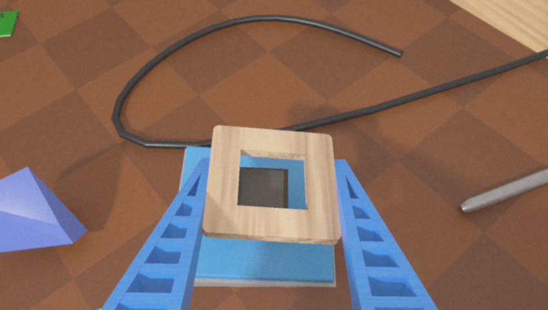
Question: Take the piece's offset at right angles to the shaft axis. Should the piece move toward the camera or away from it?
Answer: away
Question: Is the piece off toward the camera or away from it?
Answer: toward
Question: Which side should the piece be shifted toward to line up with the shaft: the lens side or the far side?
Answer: the far side
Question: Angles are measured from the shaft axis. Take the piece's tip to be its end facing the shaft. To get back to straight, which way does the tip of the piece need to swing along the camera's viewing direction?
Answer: Away from the camera
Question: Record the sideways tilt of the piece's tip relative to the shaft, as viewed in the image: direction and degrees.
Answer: Left, 3°
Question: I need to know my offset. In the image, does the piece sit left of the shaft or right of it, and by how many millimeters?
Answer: Right of it, 3 mm
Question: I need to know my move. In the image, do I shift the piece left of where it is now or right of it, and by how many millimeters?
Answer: Left of it, 3 mm
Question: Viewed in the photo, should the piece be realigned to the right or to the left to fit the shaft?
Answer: Left
